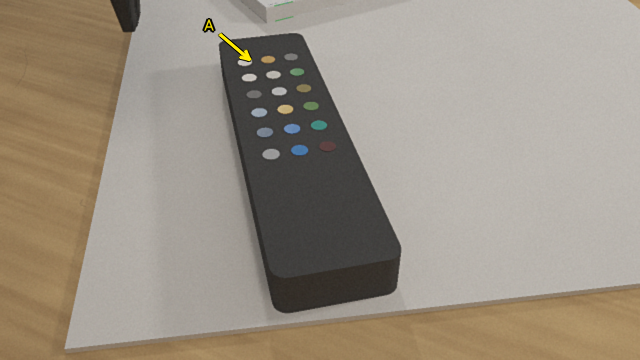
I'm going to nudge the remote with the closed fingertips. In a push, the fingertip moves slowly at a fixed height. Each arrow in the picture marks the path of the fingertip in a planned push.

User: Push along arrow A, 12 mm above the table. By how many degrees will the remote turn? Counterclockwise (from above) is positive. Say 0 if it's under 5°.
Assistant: 0
